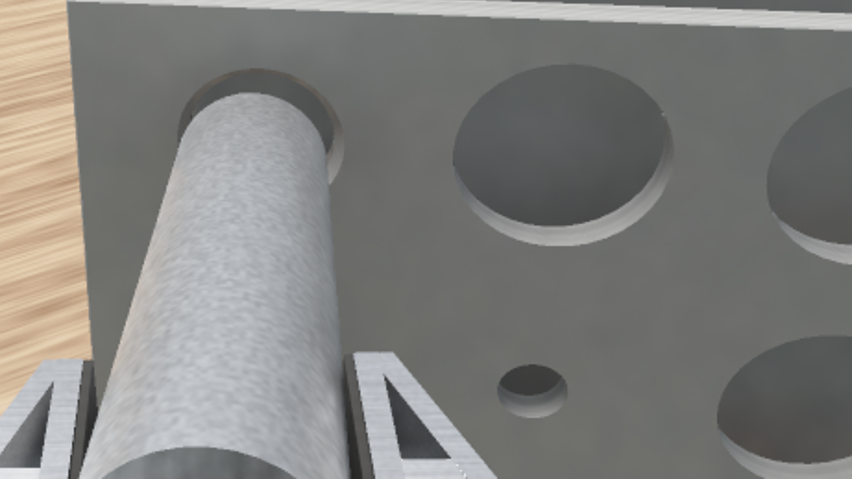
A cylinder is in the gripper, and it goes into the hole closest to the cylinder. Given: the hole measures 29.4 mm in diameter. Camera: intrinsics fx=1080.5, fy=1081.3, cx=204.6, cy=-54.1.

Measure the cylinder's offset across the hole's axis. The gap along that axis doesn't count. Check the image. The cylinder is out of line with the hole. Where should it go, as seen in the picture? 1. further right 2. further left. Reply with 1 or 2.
1
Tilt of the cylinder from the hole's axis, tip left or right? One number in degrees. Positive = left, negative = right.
0.9
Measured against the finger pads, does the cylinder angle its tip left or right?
right
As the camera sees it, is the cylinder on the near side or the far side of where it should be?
the near side
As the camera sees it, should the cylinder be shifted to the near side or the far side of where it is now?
the far side
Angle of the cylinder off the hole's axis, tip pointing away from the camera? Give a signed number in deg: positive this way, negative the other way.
12.5
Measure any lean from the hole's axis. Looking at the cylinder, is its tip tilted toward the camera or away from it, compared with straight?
away
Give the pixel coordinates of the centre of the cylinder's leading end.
(251, 165)
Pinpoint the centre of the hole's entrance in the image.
(260, 142)
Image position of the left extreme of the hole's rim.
(187, 131)
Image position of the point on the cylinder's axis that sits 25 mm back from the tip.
(245, 221)
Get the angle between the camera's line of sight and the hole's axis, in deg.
32.7
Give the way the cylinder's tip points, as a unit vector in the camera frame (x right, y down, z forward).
[0.08, -0.17, 0.98]
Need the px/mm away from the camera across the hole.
4.3
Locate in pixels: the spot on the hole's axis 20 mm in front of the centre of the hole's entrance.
(251, 202)
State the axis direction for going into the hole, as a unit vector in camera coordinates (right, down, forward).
[0.12, -0.38, 0.92]
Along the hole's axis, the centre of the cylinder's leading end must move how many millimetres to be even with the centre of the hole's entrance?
14.5 mm
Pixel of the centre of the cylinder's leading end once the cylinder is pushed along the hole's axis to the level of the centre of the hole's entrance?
(258, 123)
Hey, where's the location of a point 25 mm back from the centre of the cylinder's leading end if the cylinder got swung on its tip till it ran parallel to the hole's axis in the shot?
(239, 250)
